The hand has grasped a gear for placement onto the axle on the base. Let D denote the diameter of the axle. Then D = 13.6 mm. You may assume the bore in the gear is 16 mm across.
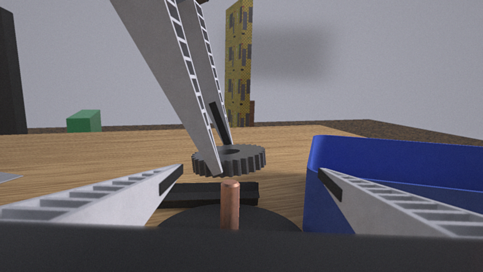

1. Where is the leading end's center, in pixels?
(229, 166)

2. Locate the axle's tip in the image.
(230, 181)

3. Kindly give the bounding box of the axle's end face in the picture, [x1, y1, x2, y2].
[223, 179, 237, 184]

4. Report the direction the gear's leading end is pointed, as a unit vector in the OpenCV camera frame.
[0.09, 0.98, 0.17]

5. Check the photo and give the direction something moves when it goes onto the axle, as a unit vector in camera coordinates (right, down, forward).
[-0.03, 0.98, 0.20]

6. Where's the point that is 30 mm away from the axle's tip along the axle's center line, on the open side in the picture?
(231, 141)

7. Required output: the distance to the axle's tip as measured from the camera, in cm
20.4 cm

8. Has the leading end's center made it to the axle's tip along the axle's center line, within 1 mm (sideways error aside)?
no

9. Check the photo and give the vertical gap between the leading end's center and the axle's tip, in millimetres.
14 mm

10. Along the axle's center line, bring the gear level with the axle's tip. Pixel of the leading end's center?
(229, 184)

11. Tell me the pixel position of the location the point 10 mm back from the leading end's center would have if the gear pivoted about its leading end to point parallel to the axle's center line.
(229, 151)

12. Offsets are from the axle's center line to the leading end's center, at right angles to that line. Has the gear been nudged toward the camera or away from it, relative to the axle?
Toward it

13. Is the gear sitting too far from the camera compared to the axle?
No

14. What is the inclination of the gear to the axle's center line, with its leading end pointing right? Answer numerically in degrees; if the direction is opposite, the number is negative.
6

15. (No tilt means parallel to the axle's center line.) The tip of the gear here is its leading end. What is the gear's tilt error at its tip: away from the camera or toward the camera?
The tip is off by 2° toward the camera.

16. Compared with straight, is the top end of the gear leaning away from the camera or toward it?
Away
